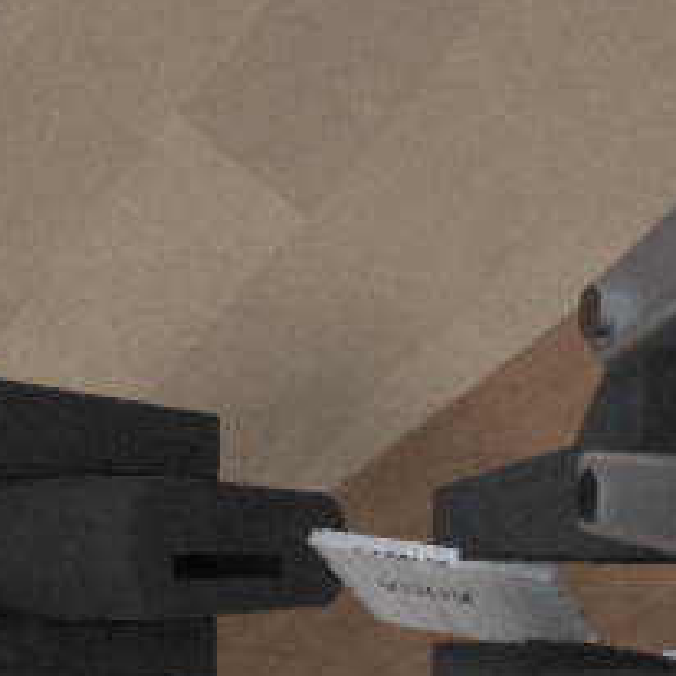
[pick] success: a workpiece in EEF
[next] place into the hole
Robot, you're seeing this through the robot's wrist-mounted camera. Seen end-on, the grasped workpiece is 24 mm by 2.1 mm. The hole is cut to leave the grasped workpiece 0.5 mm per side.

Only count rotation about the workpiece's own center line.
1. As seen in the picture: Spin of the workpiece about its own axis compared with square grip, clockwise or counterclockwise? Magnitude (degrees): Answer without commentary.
27 deg clockwise
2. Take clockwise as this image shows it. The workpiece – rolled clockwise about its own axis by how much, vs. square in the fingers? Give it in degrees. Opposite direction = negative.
27
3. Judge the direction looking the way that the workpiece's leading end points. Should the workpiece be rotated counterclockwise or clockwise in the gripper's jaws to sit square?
Counterclockwise
